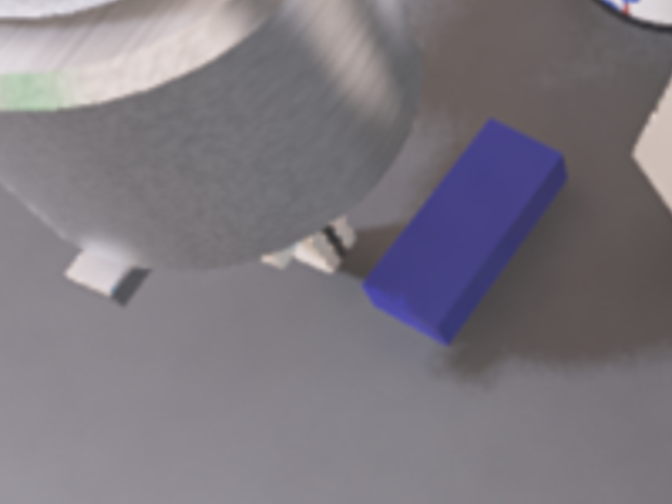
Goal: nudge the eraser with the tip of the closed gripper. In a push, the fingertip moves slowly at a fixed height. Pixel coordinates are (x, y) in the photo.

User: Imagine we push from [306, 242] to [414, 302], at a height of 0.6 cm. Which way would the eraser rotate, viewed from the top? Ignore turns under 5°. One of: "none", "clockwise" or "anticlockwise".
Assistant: anticlockwise
